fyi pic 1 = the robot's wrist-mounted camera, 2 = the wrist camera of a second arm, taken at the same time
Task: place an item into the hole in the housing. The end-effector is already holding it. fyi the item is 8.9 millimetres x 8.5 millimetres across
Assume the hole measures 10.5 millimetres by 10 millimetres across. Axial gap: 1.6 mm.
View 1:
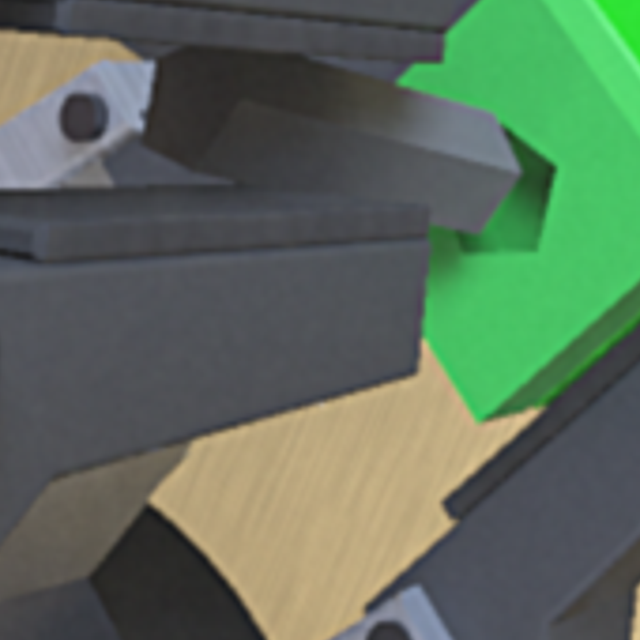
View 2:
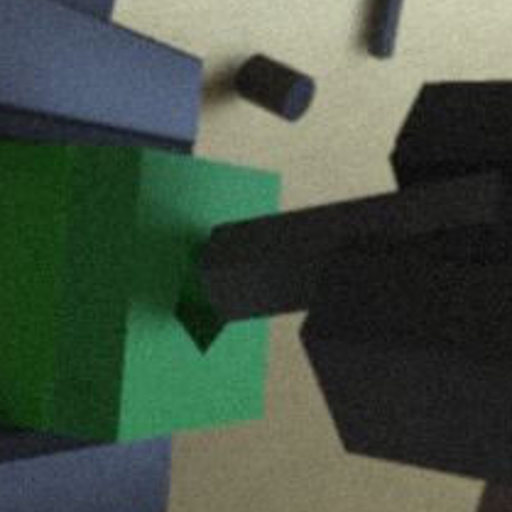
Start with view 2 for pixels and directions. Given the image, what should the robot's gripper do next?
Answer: Swing the item's tail end 13.0 deg toward the bottom of the picture, pivoting on its tip. Turn it 21.0 deg counterclockwise, as seen from its tail end. Shift the item 0.2 cm toward the bottom of the picture. Then slide it straight in.
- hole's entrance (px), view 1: (497, 192)
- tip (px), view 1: (471, 173)
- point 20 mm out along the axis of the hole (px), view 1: (327, 202)
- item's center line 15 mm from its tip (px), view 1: (326, 136)
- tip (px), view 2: (225, 275)
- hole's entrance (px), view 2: (207, 294)
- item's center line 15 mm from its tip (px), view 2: (377, 249)
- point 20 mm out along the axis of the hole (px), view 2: (411, 315)
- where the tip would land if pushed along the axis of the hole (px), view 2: (209, 274)
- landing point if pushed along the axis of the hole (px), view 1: (484, 172)
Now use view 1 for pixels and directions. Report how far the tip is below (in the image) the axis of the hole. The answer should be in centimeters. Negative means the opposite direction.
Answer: -0.2
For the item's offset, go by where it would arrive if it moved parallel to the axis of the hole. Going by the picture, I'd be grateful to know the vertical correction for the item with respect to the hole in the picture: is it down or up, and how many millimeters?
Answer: Down, 2 mm
